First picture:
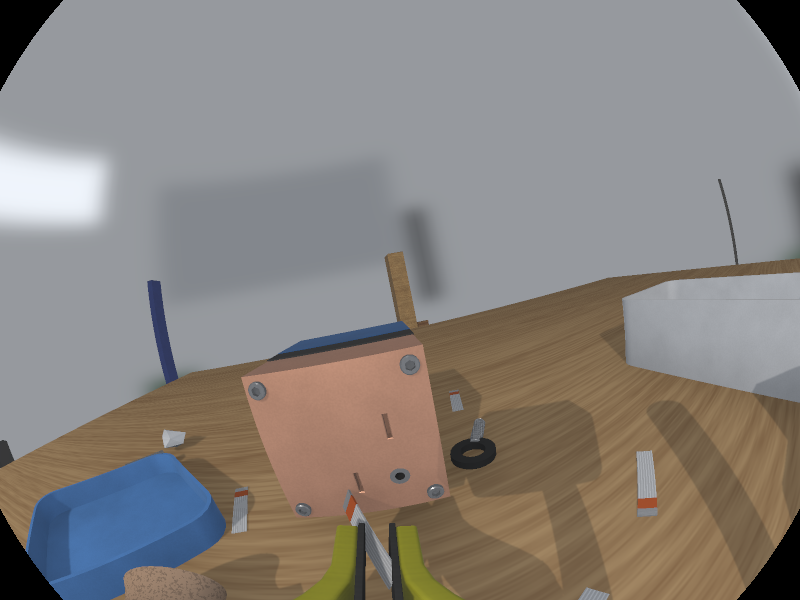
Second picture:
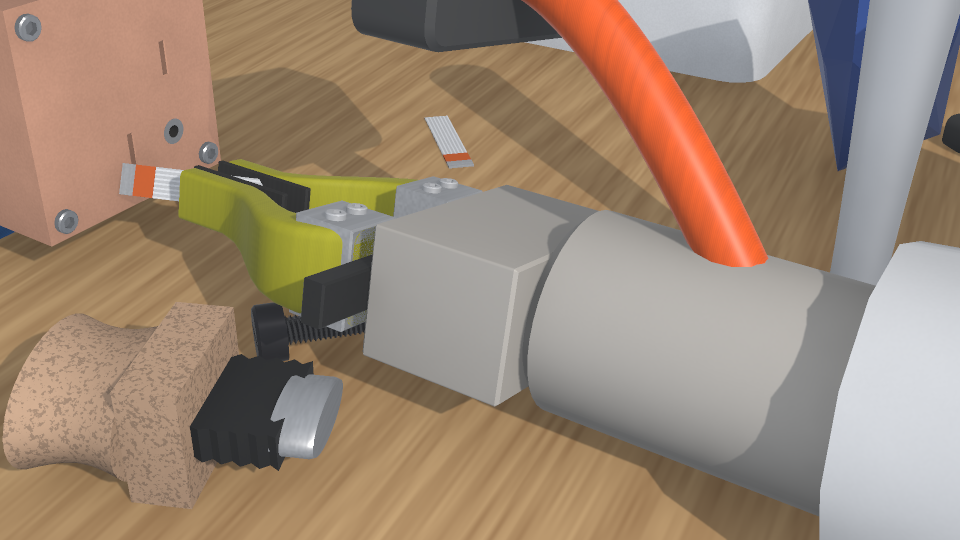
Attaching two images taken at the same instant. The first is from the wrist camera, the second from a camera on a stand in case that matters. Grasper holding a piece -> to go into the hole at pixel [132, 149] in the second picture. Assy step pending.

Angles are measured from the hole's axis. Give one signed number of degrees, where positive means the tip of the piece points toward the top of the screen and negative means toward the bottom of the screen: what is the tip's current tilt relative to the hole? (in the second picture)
-11
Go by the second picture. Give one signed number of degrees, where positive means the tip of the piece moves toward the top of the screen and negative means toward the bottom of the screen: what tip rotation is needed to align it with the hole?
11
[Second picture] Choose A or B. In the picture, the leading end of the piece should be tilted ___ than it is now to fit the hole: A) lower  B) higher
B
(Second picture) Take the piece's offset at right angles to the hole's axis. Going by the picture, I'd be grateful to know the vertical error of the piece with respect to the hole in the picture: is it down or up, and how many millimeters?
Down, 8.7 mm
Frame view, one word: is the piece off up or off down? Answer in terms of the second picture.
down
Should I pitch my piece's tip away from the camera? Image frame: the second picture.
Yes.
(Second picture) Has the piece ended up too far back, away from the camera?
No
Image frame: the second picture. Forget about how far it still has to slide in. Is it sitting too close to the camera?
Yes
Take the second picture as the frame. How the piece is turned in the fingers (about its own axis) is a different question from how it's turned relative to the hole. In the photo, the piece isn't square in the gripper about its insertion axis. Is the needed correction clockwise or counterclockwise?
Counterclockwise
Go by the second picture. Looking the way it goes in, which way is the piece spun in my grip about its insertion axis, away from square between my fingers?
Clockwise
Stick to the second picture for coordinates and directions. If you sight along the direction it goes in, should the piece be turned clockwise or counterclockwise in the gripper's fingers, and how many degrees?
Counterclockwise, 17 degrees
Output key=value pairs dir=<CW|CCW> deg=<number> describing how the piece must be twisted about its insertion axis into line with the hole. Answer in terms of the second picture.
dir=CCW deg=30
